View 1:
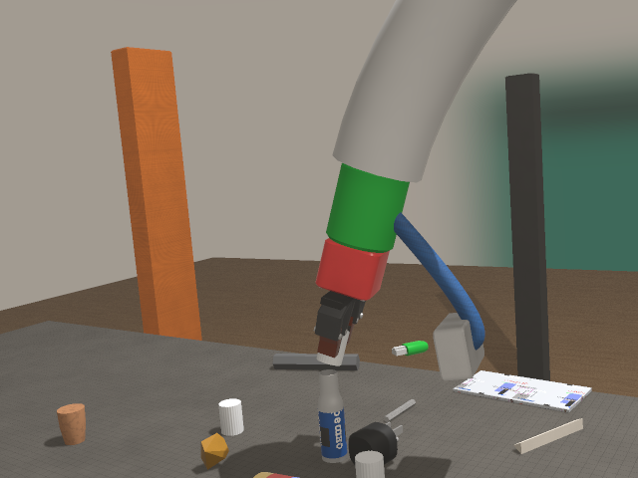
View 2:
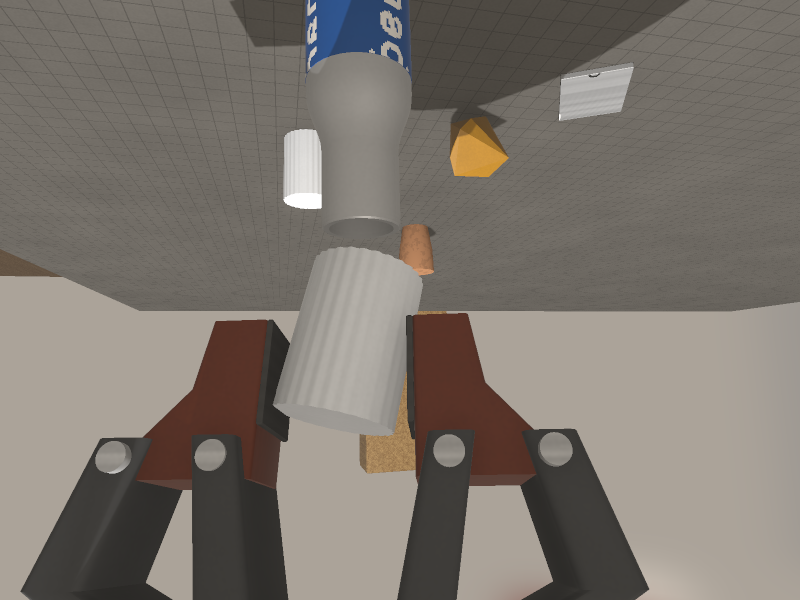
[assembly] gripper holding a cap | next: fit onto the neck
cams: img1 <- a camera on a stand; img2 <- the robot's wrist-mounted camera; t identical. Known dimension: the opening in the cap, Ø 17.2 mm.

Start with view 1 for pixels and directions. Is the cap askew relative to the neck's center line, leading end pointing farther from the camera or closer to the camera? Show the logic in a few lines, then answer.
If it were straight, the cap would be seen about 72° from end-on
It's seen about 79° from end-on
Its rear end leans 79 - 72 = 7° farther from the camera, so its leading end points closer to the camera
Answer: Closer

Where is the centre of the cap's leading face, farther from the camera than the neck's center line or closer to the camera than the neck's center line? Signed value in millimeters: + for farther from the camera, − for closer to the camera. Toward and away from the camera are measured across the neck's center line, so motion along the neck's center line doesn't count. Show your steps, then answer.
View 1: leading end at (328, 361), neck at (327, 372)
View 2: leading end at (368, 275), neck at (361, 229)
Let g be the gap along the axis, d the offset away from view 1's camera, and s the offset to the right in view 1
s ≈ 1.5 mm
In view 1 it looks 8.7 mm out along the axis: 0.95 g + 0.32 d = 8.7
In view 2 it looks 1.3 mm across the axis (right is positive): -0.9 d - 0.44 s = 1.3
Solving: g = 9.9 mm, d = -2.2 mm
Answer: -2.2

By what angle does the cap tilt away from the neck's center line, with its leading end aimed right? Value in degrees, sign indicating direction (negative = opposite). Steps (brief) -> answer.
Leading end at (328, 361)
10 mm back along its center line: (331, 350)
If it were straight, that would be at (327, 350)
The difference has a component of 3.9 px right
At about 1.2 px/mm, that's 3.9 / 1.2 = 3.2 mm
Its rear end leans asin(3.2 / 10) = 19° that way, so its leading end points left
Answer: -19
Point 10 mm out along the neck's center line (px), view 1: (326, 360)
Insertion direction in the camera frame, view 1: [0.08, 0.99, 0.13]
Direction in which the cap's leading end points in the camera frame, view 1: [-0.25, 0.97, 0.02]
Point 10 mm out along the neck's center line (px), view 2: (362, 278)
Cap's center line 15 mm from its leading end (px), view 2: (351, 347)
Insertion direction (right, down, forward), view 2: [-0.03, -0.99, 0.14]
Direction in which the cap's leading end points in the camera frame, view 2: [0.19, -0.90, 0.39]
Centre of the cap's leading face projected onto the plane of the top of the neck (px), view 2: (367, 226)
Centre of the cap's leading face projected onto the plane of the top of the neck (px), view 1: (329, 373)
